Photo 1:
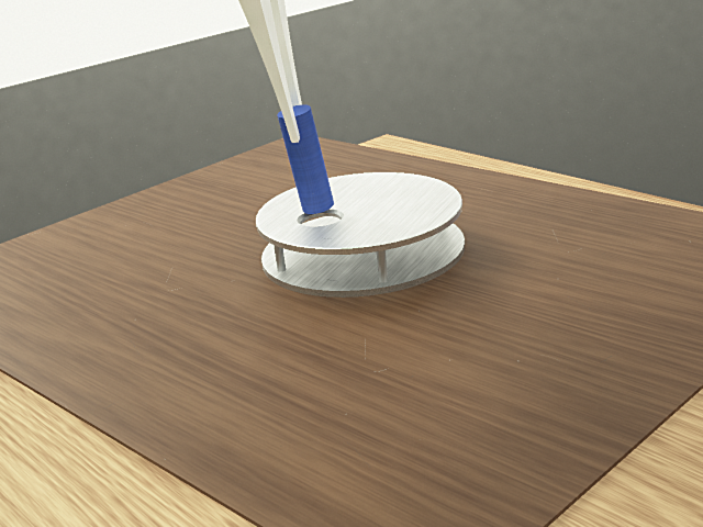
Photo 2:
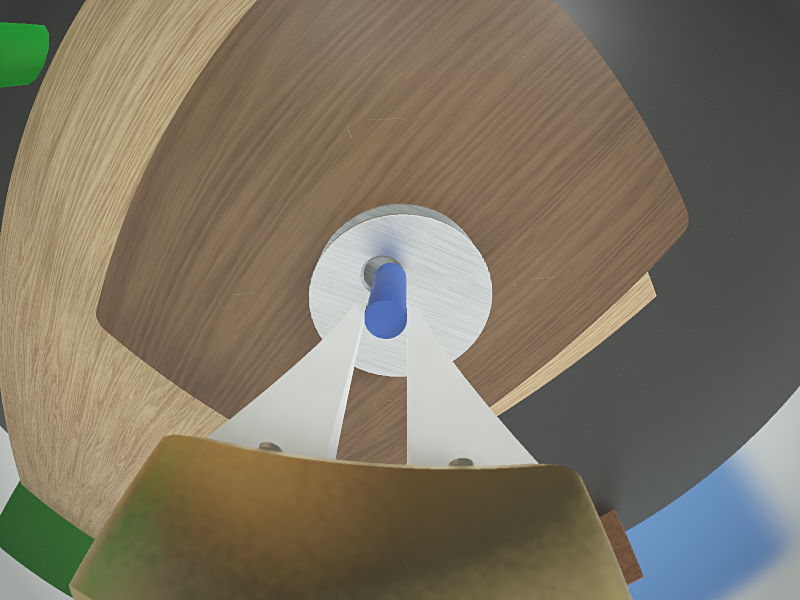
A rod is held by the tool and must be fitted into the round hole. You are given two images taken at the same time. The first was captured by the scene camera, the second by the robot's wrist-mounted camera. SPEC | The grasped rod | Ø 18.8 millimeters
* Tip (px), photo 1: (318, 206)
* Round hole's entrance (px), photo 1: (320, 217)
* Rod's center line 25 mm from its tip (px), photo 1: (308, 166)
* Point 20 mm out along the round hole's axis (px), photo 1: (316, 184)
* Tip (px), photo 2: (390, 277)
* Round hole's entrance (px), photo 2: (382, 276)
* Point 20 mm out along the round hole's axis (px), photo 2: (382, 291)
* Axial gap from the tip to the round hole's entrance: 5 mm
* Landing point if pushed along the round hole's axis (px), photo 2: (390, 274)
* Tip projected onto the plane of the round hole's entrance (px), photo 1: (319, 214)
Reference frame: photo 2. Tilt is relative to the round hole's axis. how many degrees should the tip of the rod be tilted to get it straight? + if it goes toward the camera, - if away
+6.4°
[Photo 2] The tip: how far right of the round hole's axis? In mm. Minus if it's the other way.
5
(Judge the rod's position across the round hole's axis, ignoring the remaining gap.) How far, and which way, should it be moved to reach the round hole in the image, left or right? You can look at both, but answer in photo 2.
5 mm left
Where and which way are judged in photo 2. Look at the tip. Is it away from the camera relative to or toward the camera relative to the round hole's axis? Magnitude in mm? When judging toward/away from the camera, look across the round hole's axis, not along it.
Toward, 1 mm
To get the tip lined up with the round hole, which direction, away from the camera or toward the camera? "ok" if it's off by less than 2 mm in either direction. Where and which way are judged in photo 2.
ok
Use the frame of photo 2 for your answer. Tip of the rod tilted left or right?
Right
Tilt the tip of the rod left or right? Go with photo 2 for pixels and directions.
Left
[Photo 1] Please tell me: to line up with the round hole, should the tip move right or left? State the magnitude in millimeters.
0 mm
